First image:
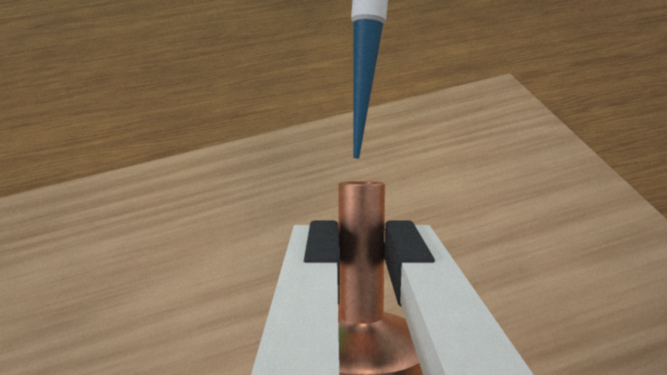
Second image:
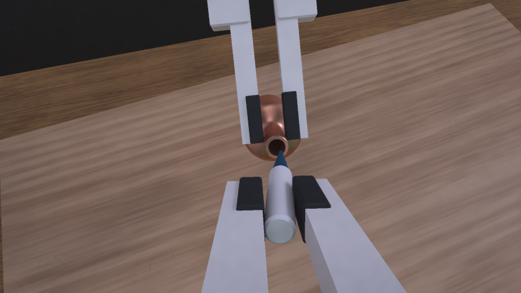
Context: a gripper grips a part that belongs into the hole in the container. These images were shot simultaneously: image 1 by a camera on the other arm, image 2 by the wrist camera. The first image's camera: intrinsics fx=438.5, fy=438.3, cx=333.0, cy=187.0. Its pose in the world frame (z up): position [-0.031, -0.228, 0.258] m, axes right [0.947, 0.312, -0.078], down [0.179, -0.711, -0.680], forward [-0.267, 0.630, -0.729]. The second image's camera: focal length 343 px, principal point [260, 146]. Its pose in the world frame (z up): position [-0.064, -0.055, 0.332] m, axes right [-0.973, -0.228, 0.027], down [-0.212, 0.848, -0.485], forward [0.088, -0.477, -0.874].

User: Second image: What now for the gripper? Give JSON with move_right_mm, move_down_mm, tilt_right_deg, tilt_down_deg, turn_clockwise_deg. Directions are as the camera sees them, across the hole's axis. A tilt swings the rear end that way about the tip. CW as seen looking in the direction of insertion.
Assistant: {"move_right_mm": -1.6, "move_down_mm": -0.7, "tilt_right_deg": 5, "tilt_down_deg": -2, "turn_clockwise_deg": 0}
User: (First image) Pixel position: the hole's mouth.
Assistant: [361, 182]
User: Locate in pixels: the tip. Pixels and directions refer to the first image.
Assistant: [356, 158]
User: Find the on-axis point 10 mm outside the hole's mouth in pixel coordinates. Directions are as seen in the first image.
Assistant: [361, 147]
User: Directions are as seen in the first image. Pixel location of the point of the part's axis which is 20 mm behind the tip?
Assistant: [362, 87]
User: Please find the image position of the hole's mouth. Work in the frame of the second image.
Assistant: [276, 147]
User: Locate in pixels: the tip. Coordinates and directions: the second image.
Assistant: [280, 151]
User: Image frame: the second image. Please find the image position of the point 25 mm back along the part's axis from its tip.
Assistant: [280, 166]
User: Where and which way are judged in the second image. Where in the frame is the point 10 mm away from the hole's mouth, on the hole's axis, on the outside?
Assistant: [278, 151]
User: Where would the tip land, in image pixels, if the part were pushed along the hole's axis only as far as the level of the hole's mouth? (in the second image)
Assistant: [279, 148]
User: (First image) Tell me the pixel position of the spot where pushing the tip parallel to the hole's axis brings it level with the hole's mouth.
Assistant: [356, 182]
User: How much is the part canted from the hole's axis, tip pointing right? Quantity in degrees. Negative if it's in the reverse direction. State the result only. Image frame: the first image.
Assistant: -5
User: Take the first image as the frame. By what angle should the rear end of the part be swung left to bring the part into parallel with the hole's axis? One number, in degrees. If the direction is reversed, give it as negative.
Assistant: 5
